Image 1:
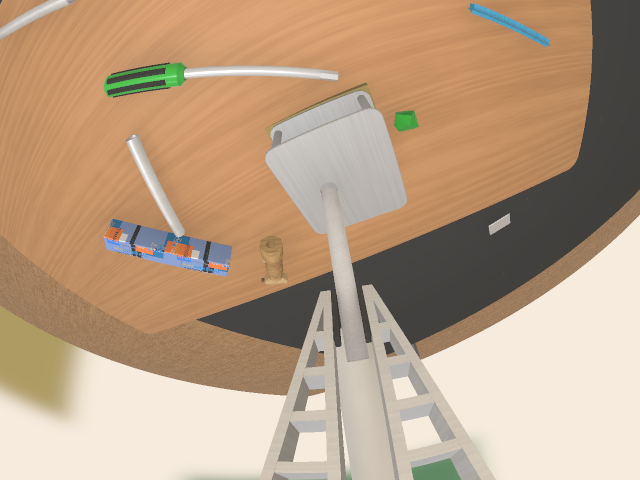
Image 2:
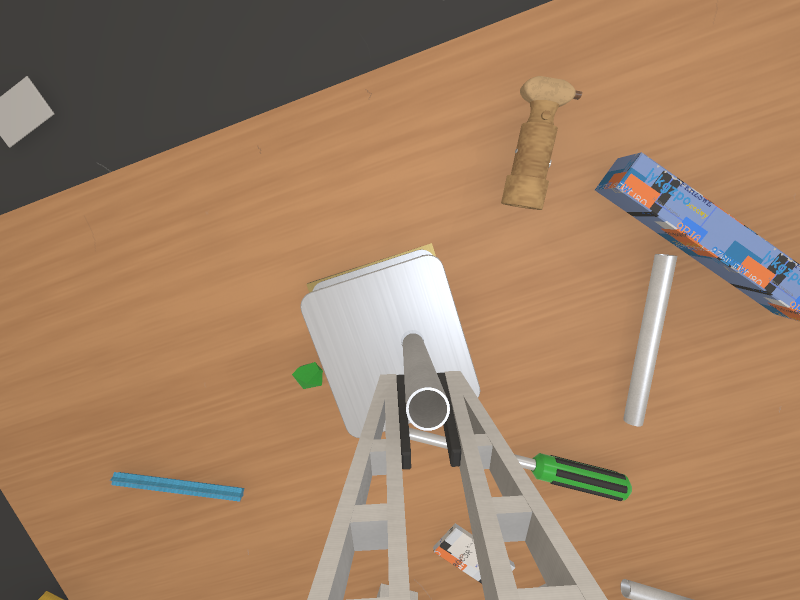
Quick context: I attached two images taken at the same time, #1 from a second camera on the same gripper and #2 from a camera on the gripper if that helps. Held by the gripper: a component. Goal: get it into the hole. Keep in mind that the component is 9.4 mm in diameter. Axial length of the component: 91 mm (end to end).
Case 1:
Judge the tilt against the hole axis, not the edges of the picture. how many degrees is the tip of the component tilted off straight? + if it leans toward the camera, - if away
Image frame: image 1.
+8.9°
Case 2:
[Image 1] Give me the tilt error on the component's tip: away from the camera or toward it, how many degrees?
Toward the camera, 8.9°
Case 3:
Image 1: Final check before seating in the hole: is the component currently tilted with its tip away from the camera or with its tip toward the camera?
It is tilted with its tip 8.9° toward the camera.
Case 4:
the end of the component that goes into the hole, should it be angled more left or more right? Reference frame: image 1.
right
